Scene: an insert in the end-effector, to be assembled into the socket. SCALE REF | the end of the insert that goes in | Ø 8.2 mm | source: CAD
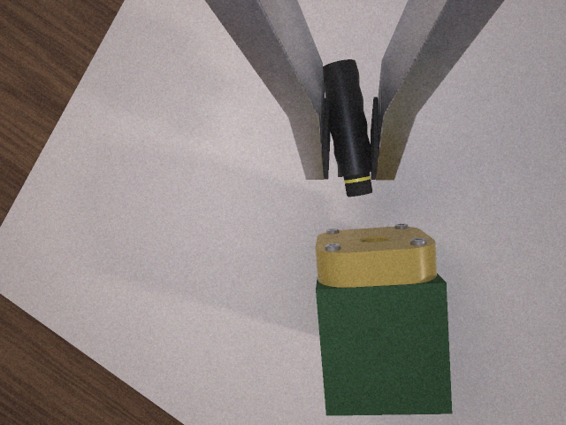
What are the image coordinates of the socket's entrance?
(374, 239)
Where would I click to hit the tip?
(359, 194)
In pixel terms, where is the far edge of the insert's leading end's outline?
(359, 193)
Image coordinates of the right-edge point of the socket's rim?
(388, 238)
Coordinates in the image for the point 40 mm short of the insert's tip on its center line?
(338, 66)
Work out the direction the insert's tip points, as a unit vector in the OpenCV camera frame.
[0.18, 0.98, 0.11]
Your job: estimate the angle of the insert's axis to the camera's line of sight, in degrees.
85°
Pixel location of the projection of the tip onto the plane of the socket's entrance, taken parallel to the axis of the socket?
(362, 240)
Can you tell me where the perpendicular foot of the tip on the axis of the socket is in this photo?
(371, 193)
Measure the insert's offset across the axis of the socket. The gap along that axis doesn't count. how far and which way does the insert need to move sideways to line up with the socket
4 mm right
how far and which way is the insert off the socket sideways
4 mm left
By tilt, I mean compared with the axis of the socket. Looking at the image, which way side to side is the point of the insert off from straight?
Right
